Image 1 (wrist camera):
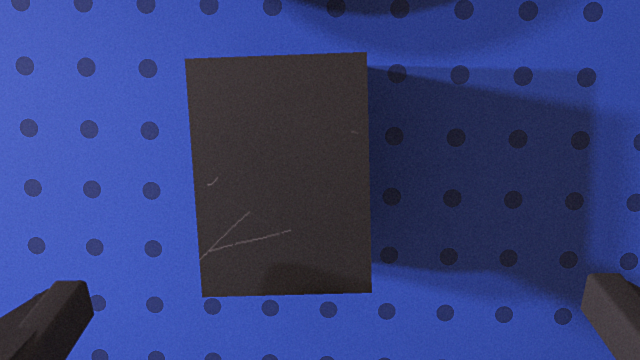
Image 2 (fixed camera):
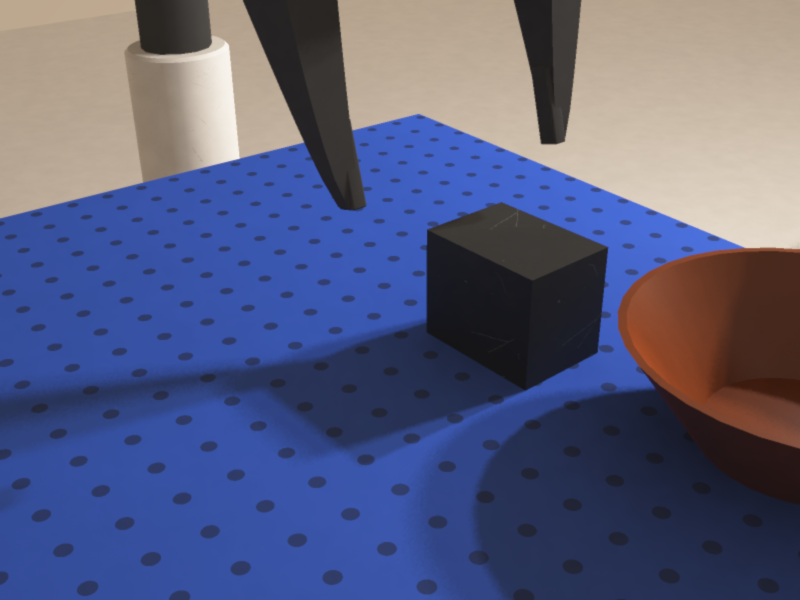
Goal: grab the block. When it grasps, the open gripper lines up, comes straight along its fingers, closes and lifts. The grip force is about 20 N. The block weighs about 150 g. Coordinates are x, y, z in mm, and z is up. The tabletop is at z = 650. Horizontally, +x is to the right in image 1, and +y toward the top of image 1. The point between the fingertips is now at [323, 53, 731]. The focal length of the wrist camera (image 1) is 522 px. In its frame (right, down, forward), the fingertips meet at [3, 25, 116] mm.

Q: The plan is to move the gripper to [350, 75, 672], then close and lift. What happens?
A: A finger hits the block on the way in.

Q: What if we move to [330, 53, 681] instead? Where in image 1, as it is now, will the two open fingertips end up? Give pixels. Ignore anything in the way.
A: [186, 238] and [531, 233]
